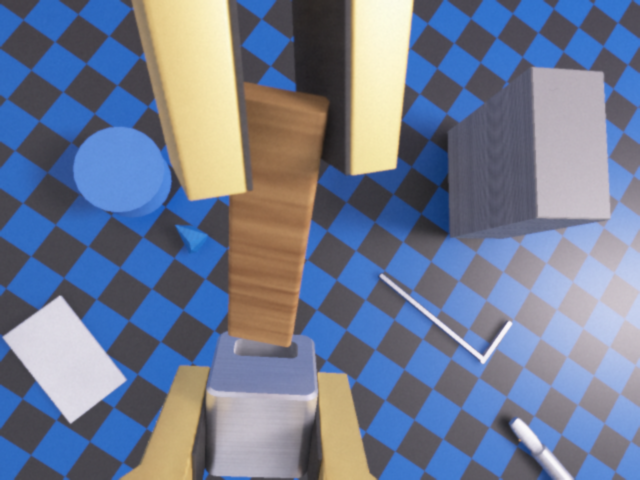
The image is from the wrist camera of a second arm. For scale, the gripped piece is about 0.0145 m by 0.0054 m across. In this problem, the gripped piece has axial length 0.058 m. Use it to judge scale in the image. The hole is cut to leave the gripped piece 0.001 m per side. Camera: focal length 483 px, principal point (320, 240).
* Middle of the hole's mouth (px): (266, 348)
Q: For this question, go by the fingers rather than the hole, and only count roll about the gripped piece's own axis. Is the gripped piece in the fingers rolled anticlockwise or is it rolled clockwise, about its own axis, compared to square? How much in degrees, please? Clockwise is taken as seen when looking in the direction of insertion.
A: Clockwise, 30°
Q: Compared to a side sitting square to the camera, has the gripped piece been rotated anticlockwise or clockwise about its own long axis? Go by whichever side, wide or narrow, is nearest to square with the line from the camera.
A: Clockwise
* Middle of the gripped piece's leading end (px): (261, 332)
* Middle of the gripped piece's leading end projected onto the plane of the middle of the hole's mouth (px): (257, 375)
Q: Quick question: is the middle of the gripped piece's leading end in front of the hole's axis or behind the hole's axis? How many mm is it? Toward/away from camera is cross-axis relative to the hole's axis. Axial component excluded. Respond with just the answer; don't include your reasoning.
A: In front, 10.8 mm
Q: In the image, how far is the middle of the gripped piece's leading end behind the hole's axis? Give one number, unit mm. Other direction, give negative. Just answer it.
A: -10.8
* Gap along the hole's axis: 12.2 mm
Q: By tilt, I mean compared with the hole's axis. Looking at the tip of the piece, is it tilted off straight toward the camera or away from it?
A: Away
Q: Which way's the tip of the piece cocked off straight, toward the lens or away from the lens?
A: Away
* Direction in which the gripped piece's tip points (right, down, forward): [-0.13, 0.73, 0.67]
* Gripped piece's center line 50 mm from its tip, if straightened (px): (276, 110)
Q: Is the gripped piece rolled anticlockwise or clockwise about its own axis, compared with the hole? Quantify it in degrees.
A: Clockwise, 9°
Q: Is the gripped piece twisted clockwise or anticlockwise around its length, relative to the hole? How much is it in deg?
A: Clockwise, 9°
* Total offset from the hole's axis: 10.9 mm
